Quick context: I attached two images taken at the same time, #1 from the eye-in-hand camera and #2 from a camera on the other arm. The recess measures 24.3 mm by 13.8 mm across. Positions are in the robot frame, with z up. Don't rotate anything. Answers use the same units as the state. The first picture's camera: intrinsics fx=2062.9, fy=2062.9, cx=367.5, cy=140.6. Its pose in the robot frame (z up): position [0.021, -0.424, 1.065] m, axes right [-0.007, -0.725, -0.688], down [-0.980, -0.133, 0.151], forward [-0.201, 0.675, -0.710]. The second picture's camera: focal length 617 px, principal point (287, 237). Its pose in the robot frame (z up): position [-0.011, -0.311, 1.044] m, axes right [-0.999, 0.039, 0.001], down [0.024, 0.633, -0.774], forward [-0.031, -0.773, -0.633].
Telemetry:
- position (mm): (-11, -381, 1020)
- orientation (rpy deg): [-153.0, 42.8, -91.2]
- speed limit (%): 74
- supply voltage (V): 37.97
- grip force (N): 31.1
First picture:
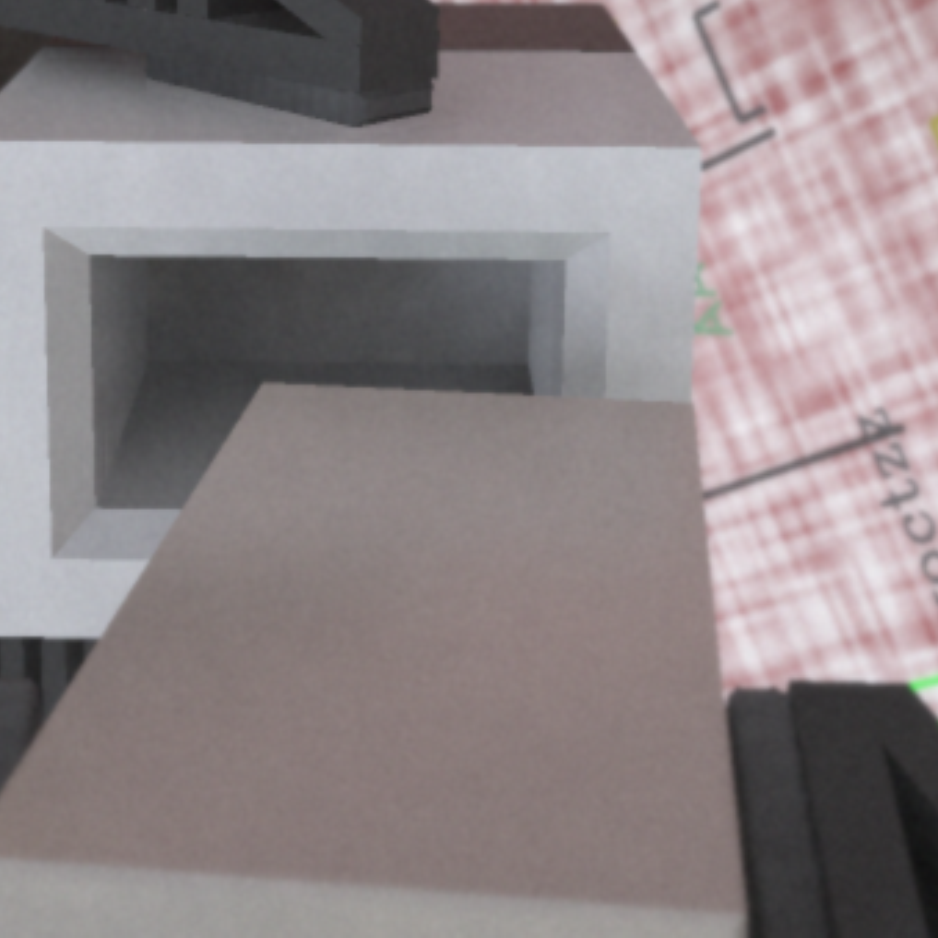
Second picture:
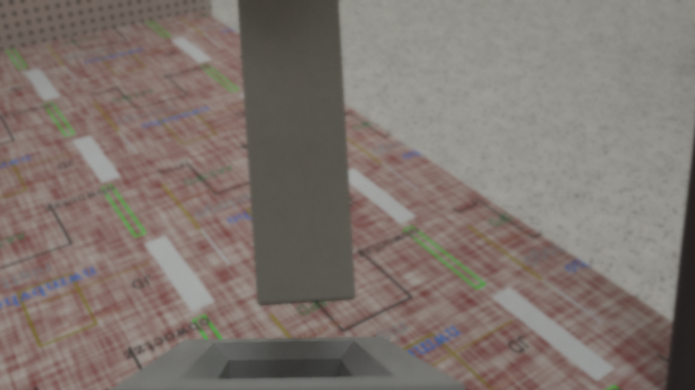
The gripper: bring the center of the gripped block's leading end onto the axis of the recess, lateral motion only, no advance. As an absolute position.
(-9, -376, 1025)
